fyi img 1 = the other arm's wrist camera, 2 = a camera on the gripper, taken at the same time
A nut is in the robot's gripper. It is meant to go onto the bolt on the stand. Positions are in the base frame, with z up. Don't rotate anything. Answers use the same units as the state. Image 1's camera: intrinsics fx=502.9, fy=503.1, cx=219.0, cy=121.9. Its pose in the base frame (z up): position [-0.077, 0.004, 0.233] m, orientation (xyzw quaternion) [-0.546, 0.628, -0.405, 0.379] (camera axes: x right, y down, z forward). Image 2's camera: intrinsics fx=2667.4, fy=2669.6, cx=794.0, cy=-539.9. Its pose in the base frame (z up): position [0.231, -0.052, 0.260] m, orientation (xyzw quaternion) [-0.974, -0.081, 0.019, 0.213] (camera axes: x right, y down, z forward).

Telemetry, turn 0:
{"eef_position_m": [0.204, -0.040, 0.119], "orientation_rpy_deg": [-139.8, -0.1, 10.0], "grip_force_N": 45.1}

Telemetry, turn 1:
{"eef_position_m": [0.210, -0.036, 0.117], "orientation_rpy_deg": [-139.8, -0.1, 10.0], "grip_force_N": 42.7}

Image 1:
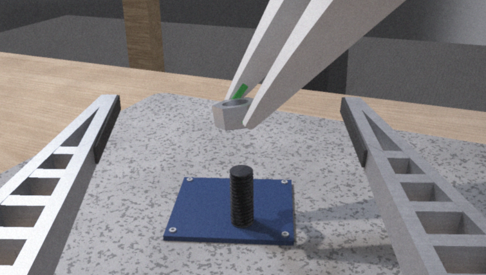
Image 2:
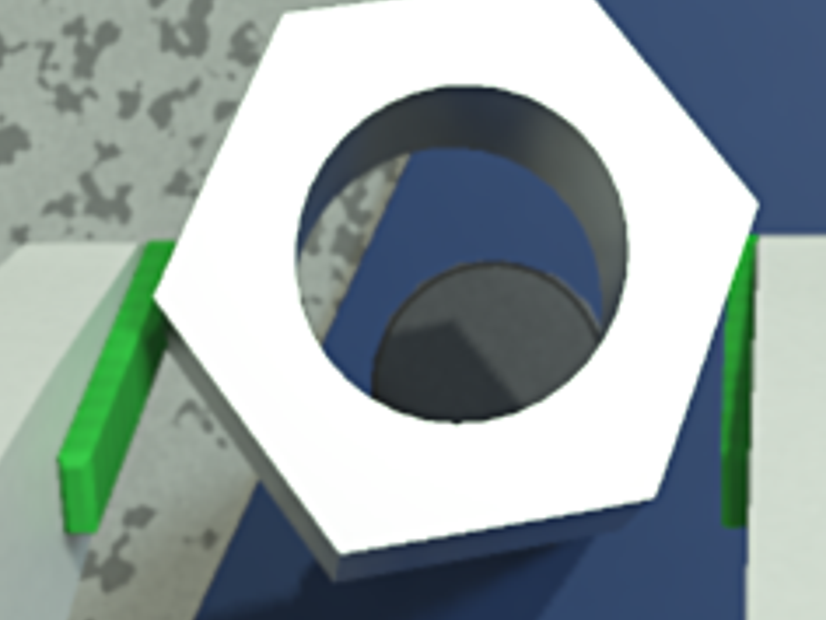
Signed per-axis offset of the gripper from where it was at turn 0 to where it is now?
[0.006, 0.004, -0.002]
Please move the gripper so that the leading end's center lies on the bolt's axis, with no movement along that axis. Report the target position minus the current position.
[-0.001, -0.001, 0.000]
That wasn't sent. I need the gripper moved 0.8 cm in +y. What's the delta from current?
[0.000, 0.008, 0.000]
